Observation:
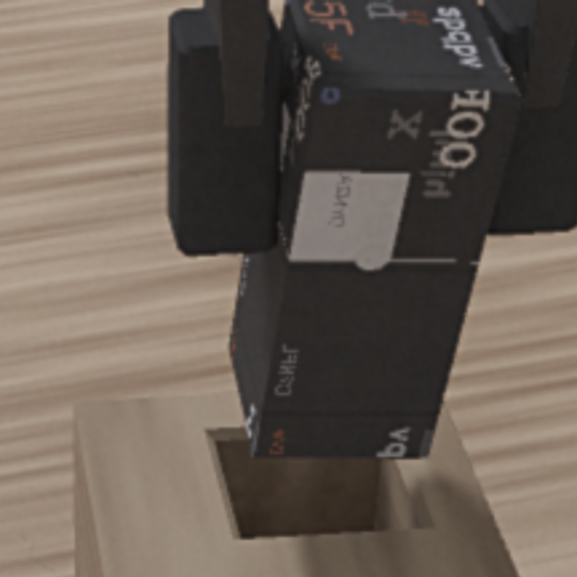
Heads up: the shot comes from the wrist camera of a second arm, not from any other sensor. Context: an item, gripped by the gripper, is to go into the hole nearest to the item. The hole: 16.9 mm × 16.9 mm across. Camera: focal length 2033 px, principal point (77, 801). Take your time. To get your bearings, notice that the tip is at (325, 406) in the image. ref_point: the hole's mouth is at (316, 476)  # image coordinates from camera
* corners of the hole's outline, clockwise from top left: (214, 433), (385, 423), (424, 522), (241, 534)
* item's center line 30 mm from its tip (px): (387, 109)
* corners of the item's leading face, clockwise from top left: (233, 355), (388, 356), (420, 458), (257, 458)
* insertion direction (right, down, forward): [0.01, 0.73, 0.68]
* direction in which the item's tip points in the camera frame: [-0.08, 0.65, 0.75]
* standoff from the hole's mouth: 7.7 mm
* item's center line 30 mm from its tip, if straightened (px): (353, 89)
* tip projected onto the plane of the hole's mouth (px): (318, 476)

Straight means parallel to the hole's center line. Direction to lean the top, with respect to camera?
Away from the camera.

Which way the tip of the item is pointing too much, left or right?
It points too much to the left.

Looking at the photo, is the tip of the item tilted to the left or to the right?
To the left.

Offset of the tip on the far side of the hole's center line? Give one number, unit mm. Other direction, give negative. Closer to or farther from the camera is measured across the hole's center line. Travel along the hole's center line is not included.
+0.1
